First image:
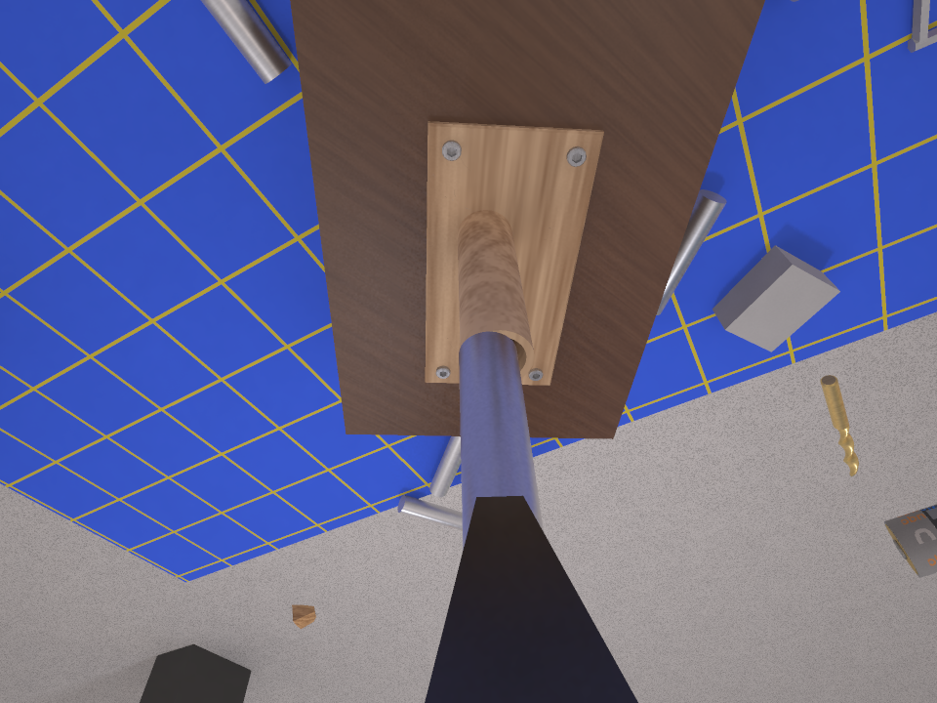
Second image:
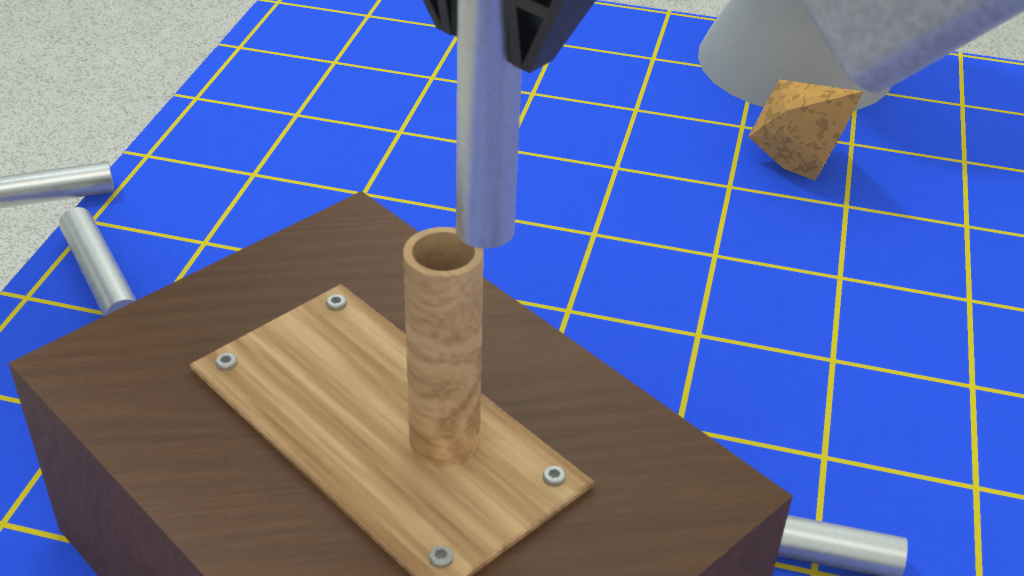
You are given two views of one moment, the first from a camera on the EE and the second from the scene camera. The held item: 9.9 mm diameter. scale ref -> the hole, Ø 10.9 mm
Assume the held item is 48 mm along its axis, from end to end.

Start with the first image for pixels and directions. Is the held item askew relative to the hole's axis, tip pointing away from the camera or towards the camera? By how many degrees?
0.4° away
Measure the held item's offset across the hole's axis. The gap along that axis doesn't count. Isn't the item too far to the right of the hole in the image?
No
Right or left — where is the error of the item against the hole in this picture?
Left
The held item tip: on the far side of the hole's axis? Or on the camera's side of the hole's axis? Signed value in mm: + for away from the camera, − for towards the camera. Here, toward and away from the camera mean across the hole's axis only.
-7.8
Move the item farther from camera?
Yes
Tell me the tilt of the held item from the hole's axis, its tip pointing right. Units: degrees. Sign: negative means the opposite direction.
-0.1
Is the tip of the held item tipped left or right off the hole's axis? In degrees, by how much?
0.1° left
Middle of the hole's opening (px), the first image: (497, 359)
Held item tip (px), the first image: (487, 354)
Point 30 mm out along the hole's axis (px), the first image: (511, 494)
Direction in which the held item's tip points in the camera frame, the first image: [-0.03, -0.64, 0.77]
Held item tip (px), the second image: (485, 230)
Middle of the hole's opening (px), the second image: (443, 251)
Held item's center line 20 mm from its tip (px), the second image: (487, 129)
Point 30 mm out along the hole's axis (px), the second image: (442, 102)
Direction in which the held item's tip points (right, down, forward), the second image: [-0.03, 0.76, 0.64]
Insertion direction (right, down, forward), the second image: [-0.03, 0.77, 0.64]
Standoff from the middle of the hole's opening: 7.5 mm
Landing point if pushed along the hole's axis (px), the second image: (484, 264)
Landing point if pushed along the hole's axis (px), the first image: (485, 327)
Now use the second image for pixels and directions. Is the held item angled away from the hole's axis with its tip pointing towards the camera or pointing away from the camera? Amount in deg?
0.3° away
